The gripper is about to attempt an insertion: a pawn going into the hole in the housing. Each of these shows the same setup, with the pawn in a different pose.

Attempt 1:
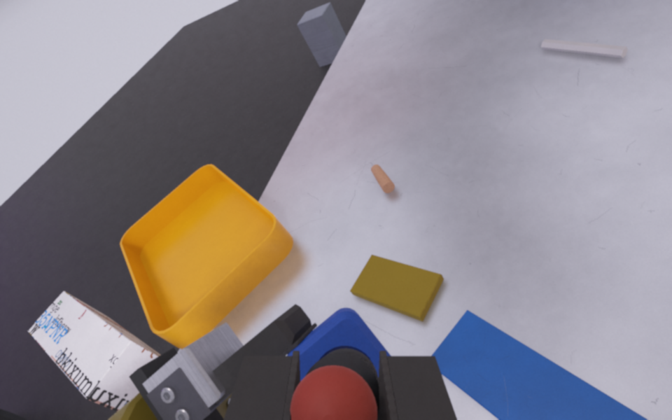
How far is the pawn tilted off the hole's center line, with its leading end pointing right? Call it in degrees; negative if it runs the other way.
+5
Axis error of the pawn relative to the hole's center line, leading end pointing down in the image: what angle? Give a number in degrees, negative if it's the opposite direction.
+6
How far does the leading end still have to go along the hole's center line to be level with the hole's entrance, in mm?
Hard to tell from nearly end-on: probably 8 to 21 mm. A look from the side would help.

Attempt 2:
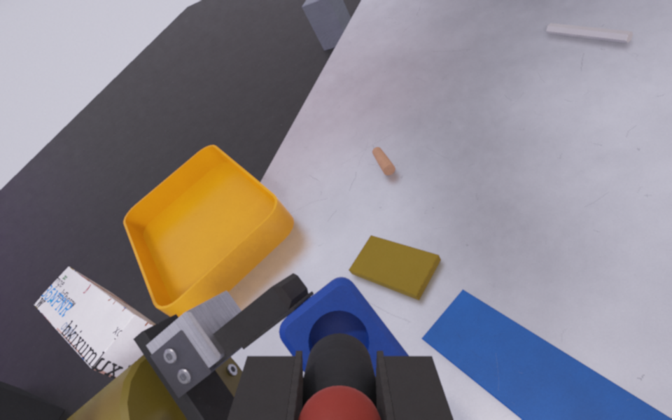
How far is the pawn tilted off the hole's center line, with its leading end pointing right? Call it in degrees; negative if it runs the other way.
0
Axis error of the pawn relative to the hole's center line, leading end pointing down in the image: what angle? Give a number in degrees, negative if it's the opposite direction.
-4
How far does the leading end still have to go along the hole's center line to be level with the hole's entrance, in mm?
Hard to tell from nearly end-on: probably 11 to 25 mm. A look from the side would help.

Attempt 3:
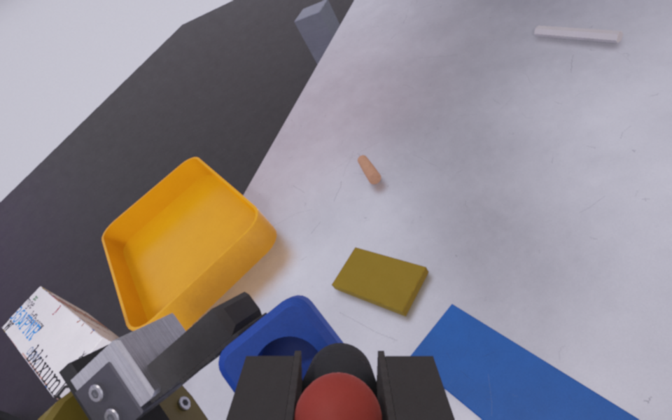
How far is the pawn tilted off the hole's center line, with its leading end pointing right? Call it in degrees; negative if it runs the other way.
+1
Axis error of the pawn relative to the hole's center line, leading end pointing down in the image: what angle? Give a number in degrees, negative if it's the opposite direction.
+2
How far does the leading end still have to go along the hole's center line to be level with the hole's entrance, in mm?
Hard to tell from nearly end-on: probably 0 to 5 mm. A look from the side would help.

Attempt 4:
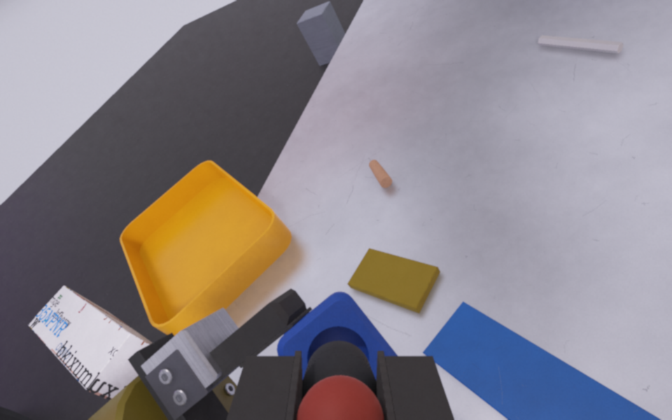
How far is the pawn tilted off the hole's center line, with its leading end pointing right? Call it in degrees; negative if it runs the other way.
0
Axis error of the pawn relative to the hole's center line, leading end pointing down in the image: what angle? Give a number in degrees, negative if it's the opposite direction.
0
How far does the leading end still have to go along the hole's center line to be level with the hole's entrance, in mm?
Hard to tell from nearly end-on: probably 9 to 23 mm. A look from the side would help.

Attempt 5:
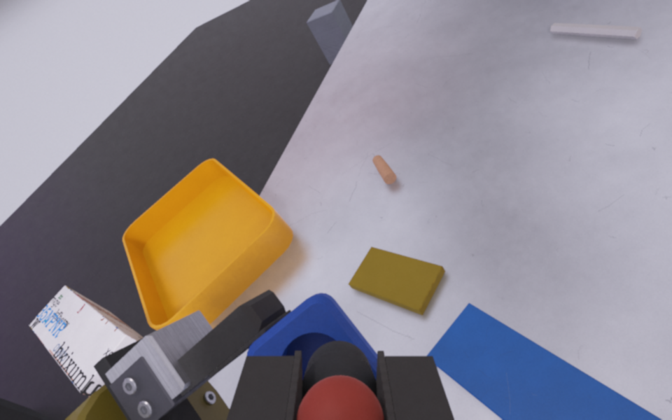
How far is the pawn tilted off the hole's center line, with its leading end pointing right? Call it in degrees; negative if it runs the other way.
-2
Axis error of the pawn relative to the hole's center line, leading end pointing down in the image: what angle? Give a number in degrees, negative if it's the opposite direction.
0
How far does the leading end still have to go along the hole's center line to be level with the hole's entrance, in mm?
Hard to tell from nearly end-on: probably 0 to 9 mm. A look from the side would help.
